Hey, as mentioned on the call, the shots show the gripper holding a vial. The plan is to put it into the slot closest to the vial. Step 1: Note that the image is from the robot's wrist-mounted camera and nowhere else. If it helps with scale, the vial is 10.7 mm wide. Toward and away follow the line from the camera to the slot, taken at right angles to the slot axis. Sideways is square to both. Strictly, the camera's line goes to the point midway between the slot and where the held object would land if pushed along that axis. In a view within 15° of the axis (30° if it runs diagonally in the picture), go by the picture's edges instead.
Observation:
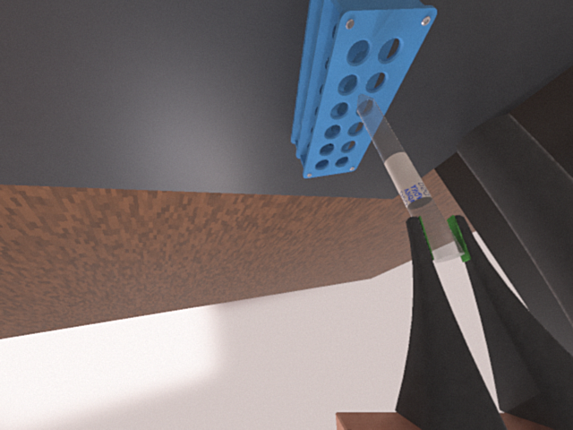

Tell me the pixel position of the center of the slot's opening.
[348, 85]

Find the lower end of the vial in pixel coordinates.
[360, 95]

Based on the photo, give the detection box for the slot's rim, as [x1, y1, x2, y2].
[339, 75, 358, 94]

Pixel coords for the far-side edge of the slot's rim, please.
[352, 91]

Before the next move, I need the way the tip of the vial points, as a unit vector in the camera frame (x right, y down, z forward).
[-0.18, -0.85, 0.50]

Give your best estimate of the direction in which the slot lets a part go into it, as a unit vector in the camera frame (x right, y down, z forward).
[-0.22, -0.85, 0.48]

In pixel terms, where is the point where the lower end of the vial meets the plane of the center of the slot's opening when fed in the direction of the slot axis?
[351, 80]

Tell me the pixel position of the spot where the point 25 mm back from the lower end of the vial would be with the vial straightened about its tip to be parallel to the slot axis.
[377, 124]

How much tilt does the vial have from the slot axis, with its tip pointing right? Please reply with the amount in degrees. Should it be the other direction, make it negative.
+1.4

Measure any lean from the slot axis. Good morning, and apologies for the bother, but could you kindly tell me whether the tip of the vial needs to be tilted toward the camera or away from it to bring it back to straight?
Toward

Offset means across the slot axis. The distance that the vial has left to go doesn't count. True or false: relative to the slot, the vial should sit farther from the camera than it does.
True

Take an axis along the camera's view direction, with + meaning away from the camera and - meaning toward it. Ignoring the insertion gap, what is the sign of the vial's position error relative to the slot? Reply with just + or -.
-

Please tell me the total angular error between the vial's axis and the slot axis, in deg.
2.8
